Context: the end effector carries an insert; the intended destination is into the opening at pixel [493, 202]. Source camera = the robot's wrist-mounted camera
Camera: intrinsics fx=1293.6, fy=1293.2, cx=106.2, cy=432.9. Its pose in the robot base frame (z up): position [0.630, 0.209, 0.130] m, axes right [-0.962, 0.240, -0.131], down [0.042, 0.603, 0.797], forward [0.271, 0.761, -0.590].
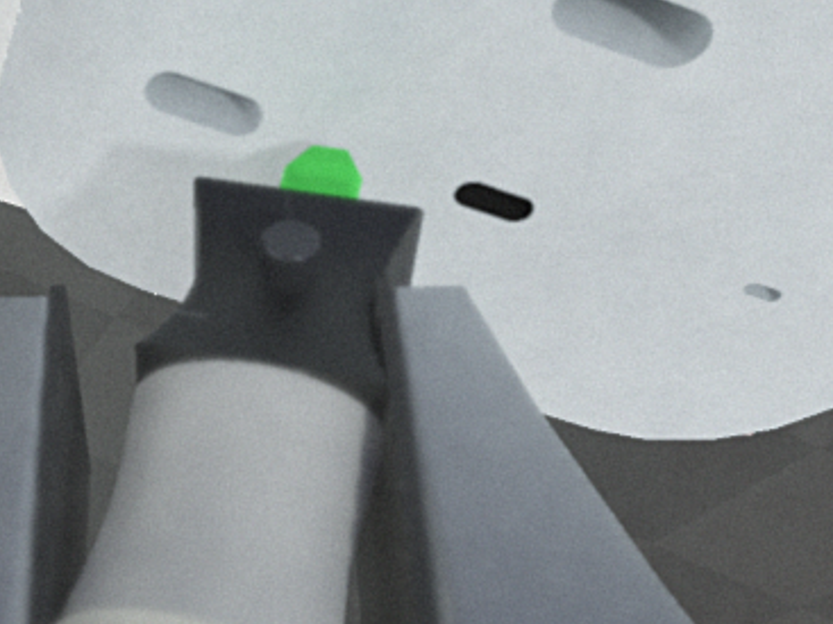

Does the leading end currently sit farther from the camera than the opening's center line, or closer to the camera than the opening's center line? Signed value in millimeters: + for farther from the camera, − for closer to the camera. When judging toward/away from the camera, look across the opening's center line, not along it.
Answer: -5.1
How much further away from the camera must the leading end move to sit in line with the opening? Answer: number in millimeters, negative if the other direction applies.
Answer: 5.1
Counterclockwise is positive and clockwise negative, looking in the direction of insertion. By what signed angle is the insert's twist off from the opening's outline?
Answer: +21°
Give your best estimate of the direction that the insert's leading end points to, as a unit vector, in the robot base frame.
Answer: [-0.14, 0.04, -0.99]
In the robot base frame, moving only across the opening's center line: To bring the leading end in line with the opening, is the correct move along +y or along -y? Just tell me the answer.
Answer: +y
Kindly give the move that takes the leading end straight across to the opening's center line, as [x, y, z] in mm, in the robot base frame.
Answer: [-7.6, 5.5, 0.0]
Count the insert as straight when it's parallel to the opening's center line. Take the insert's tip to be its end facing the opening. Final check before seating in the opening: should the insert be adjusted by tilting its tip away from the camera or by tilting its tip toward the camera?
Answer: It should be adjusted by tilting its tip 2° toward the camera.
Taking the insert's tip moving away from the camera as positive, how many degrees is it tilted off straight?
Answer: 2°
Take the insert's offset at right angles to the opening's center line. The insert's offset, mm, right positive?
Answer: -7.8 mm
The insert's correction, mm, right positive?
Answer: 7.8 mm
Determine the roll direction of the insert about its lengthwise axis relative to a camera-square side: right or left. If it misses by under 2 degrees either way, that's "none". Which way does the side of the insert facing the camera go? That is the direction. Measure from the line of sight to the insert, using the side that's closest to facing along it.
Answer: left
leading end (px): (329, 152)
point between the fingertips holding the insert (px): (217, 379)
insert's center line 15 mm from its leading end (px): (267, 386)
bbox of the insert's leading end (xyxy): [308, 145, 350, 159]
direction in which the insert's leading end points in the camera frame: [0.27, -0.77, 0.58]
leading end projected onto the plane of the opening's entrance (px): (330, 133)
